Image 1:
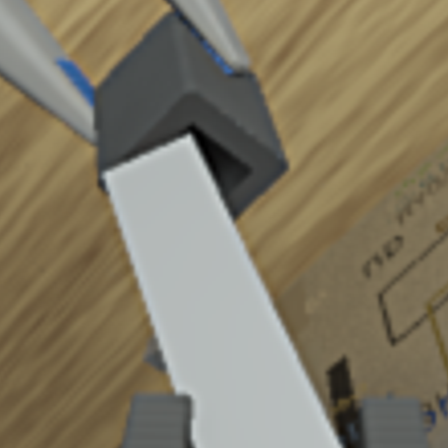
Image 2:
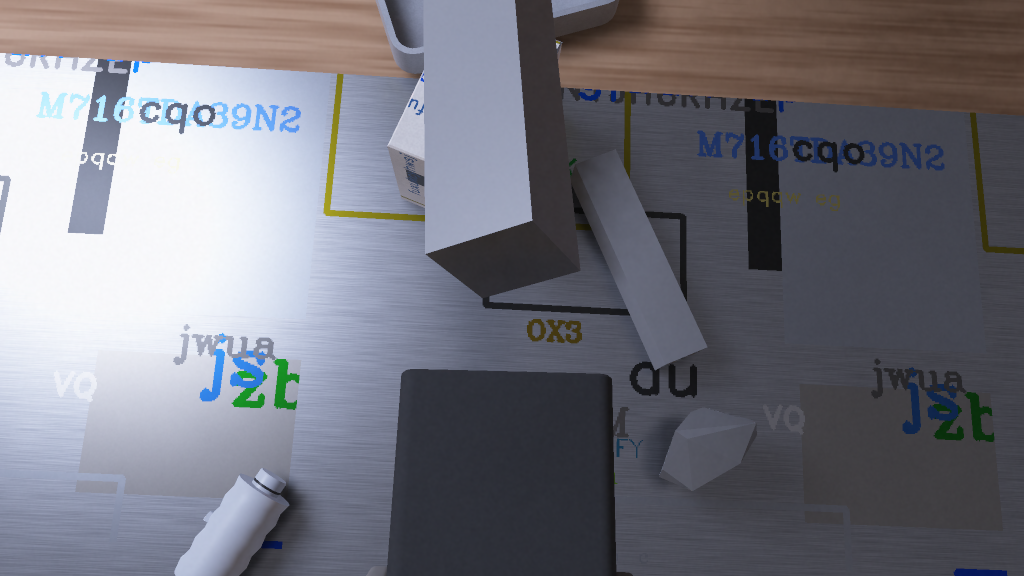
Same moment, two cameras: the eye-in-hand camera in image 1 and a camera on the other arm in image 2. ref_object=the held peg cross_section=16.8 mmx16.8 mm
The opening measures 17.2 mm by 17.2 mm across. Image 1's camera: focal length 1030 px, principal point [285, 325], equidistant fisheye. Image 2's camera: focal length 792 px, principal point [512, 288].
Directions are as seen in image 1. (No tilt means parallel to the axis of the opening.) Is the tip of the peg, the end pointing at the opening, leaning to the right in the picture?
No

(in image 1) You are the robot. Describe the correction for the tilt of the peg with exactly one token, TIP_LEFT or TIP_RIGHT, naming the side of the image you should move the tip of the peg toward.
TIP_RIGHT

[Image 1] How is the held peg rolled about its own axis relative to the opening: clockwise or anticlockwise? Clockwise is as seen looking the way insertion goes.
Clockwise

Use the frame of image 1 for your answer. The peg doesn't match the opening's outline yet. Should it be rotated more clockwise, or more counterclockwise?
It should be rotated more counterclockwise.

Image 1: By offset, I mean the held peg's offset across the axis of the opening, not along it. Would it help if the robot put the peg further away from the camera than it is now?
Yes

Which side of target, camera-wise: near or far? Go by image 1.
Near.

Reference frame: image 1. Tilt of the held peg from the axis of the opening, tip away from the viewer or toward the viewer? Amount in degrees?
2° toward

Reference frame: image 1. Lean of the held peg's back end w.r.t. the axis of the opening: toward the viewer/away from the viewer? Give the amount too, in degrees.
2° away

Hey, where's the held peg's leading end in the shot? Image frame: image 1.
[162, 189]

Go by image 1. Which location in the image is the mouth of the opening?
[194, 175]

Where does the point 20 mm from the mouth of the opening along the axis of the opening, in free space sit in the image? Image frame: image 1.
[206, 231]

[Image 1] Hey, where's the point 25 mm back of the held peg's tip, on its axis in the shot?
[195, 270]

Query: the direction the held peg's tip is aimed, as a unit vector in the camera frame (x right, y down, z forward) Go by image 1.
[-0.31, -0.63, 0.71]

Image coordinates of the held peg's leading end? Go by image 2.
[505, 262]

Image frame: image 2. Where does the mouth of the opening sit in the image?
[506, 394]

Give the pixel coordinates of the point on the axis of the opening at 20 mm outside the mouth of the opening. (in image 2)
[509, 271]

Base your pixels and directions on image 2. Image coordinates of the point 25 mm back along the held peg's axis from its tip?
[497, 125]

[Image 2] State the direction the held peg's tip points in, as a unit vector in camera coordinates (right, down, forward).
[0.06, 0.89, -0.45]

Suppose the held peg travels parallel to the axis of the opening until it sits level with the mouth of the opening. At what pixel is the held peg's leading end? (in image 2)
[502, 376]

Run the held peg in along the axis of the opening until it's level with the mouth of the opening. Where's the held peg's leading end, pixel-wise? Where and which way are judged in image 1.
[155, 143]
